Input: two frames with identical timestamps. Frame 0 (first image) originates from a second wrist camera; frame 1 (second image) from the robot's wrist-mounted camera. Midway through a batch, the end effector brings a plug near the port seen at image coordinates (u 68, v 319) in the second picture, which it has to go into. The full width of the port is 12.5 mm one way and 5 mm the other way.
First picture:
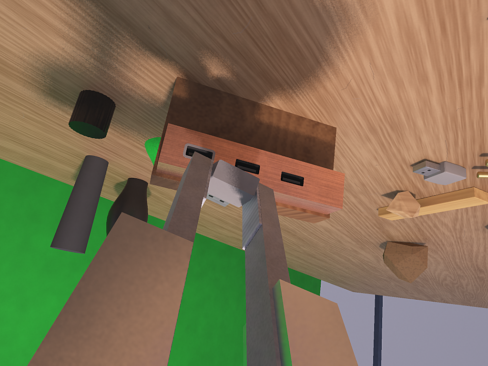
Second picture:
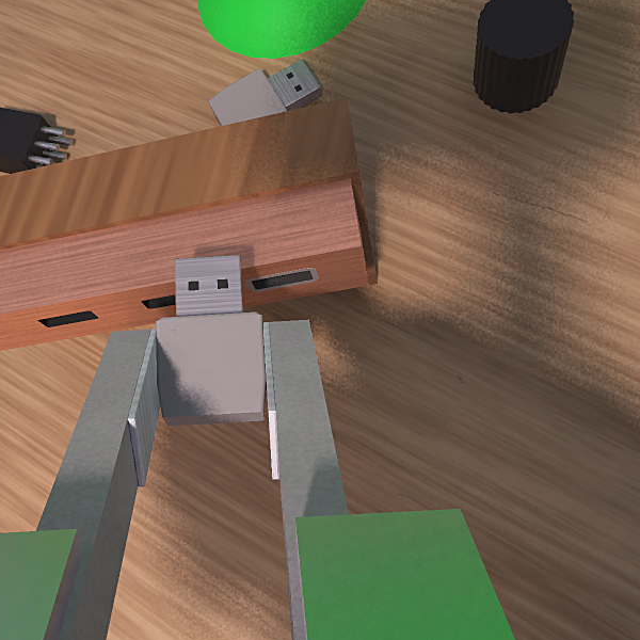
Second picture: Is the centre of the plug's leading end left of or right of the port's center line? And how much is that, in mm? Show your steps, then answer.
Tip at (208, 260), port at (68, 319)
Gap along the axis ≈ 2.3 mm
Pushed straight in, it lands at (207, 249)
Its miss has a component of 141.0 px right
Scale that way ≈ 4.96 px/mm
Offset = 141.0 / 4.96 = 28.4 mm
Final answer: right, 28.4 mm
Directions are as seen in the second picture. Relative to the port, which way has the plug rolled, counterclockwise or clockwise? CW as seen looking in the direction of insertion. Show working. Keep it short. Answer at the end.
Across its tip, its midline runs from (175, 262) to (240, 258)
Matched to the port, that would run from (177, 265) to (239, 256)
So it's rolled about 11° clockwise
Final answer: clockwise
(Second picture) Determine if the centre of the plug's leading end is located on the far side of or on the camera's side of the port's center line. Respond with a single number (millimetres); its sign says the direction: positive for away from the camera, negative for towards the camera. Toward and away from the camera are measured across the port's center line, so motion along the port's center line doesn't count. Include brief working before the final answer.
The second picture: tip at (208, 260), port at (68, 319)
The first picture: tip at (214, 197), port at (292, 178)
Let g be the gap along the axis, d the offset away from the second picture's camera, and s the offset to the right in the second picture
s ≈ 28.4 mm
In the second picture it looks -10.6 mm out along the axis: 0.93 g + 0.38 d - 0.03 s = -10.6
In the first picture it looks -33.5 mm out along the axis: 0.52 g + 0.77 d - 0.37 s = -33.5
Solving: g = 2.4 mm, d = -31.5 mm
Final answer: -31.5
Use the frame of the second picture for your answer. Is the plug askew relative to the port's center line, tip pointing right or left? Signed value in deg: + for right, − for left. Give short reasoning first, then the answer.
Tip at (208, 260)
20 mm back along its center line: (212, 364)
If it were straight, that would be at (216, 362)
The difference has a component of 4.3 px left
At about 5.6 px/mm, that's 4.3 / 5.6 = 0.8 mm
Its tail end leans asin(0.8 / 20) = 2° that way, so its tip points right
Final answer: 2
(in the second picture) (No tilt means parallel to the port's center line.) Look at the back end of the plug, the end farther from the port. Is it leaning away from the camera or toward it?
Away
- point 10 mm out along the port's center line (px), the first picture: (301, 172)
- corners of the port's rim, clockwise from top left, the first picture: (281, 171), (304, 177), (303, 186), (280, 180)
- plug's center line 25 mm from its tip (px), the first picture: (232, 181)
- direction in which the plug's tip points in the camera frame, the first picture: [-0.35, 0.28, 0.90]
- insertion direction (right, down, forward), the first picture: [-0.30, 0.26, 0.92]
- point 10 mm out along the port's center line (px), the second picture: (69, 362)
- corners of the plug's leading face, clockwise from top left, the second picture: (174, 257), (239, 253), (240, 263), (177, 267)
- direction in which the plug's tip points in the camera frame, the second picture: [-0.05, -0.96, 0.28]
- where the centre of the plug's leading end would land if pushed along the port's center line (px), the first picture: (213, 198)
